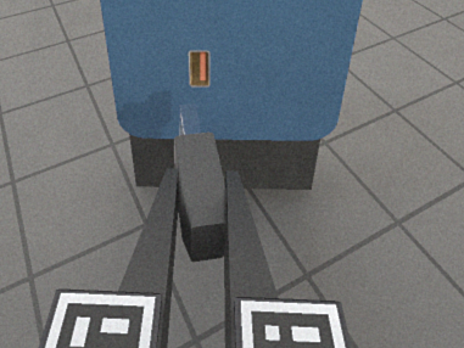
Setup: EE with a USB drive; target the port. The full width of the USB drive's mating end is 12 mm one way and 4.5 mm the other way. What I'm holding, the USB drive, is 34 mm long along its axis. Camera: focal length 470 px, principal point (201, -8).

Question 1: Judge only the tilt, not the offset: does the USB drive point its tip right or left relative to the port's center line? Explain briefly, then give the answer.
Tip at (187, 119)
30 mm back along its center line: (204, 223)
If it were straight, that would be at (179, 225)
The difference has a component of 24.7 px right
At about 4.65 px/mm, that's 24.7 / 4.65 = 5.3 mm
Its tail end leans asin(5.3 / 30) = 10° that way, so its tip points left
=> left
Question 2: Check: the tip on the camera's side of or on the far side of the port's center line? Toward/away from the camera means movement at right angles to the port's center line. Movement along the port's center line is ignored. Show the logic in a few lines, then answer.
Tip at (187, 119), port at (199, 69)
Gap along the axis ≈ 11.6 mm
Pushed straight in, it lands at (189, 89)
Its miss has a component of 21.0 px away from the camera
Scale that way ≈ 2.63 px/mm
Offset = 21.0 / 2.63 = 8.0 mm
=> far side
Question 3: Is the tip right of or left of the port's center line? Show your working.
Tip at (187, 119), port at (199, 69)
Gap along the axis ≈ 11.6 mm
Pushed straight in, it lands at (189, 89)
Its miss has a component of 8.8 px left
Scale that way ≈ 3.5 px/mm
Offset = 8.8 / 3.5 = 2.5 mm
=> left
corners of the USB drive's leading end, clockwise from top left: (178, 104), (195, 102), (195, 134), (179, 136)
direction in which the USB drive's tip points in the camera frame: [-0.15, -0.52, 0.84]
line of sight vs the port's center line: 41 deg
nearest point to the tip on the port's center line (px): (198, 98)
